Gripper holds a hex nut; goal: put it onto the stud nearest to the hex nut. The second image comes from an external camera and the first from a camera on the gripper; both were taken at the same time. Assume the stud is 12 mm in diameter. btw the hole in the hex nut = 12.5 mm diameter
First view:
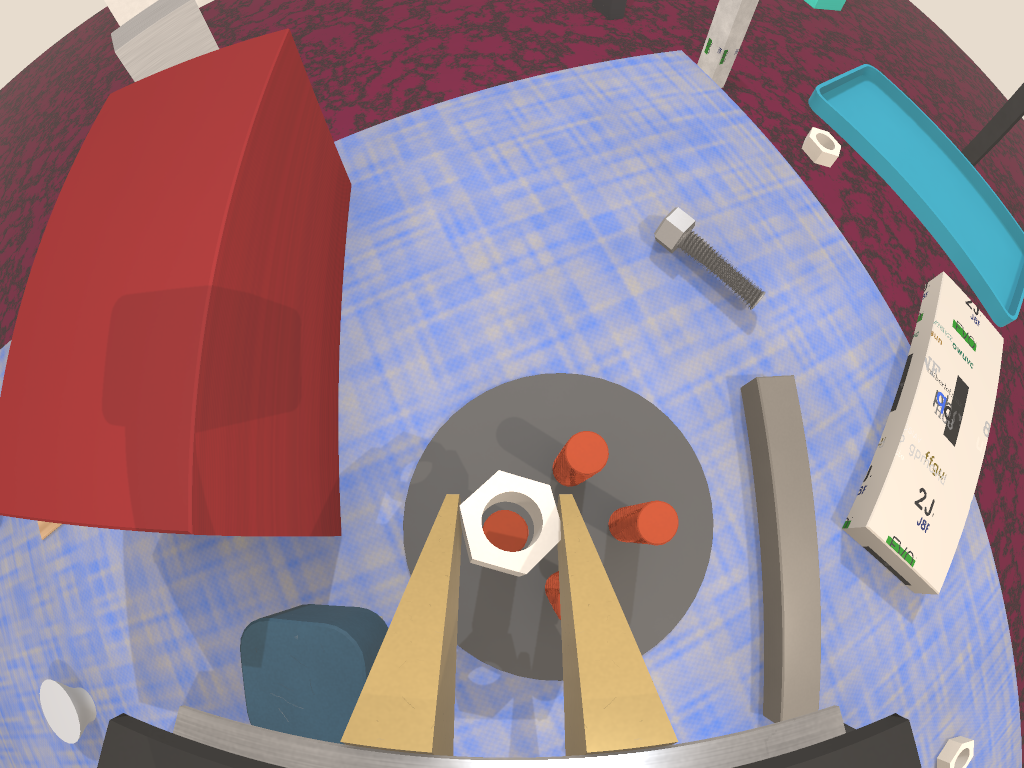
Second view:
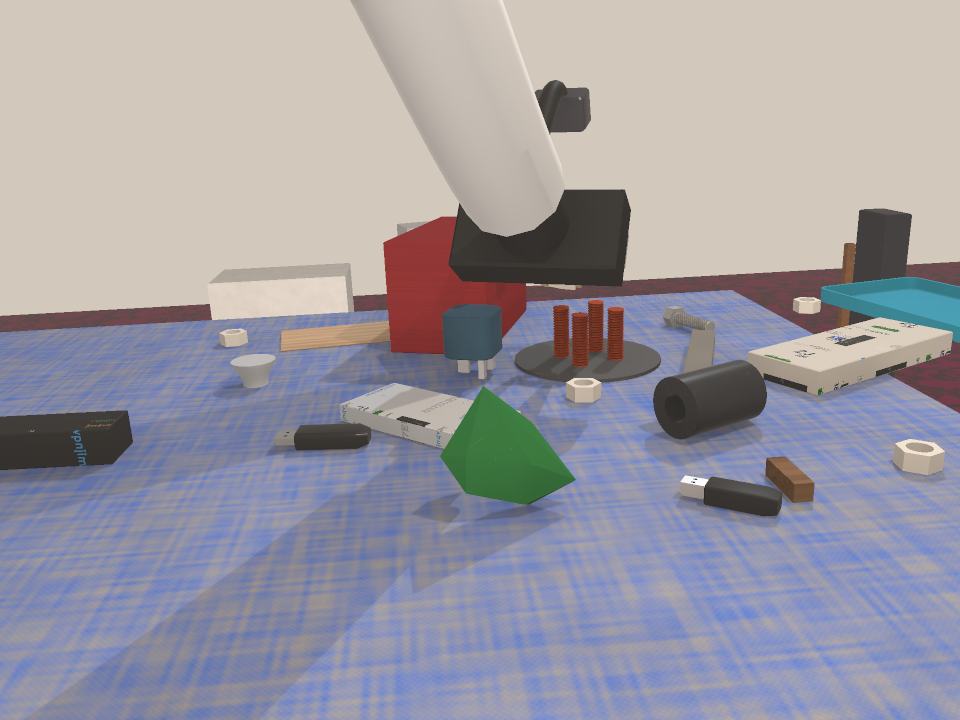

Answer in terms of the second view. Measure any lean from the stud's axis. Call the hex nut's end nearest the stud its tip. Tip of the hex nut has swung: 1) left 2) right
1

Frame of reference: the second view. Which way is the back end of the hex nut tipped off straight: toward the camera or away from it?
The back end is tipped away from the camera.

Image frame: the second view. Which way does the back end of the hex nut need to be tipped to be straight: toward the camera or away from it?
The back end needs to be tipped toward the camera.

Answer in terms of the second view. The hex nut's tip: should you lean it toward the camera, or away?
away

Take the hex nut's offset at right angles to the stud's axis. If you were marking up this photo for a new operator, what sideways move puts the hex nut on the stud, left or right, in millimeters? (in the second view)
Left, 1 mm

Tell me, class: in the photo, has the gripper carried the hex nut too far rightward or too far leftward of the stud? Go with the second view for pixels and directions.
It has carried it too far rightward.

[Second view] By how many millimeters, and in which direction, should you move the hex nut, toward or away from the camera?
1 mm toward the camera

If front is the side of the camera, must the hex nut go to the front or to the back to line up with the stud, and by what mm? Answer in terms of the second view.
To the front, 1 mm.

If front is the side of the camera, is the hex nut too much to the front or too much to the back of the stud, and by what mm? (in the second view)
Too much to the back, 1 mm.
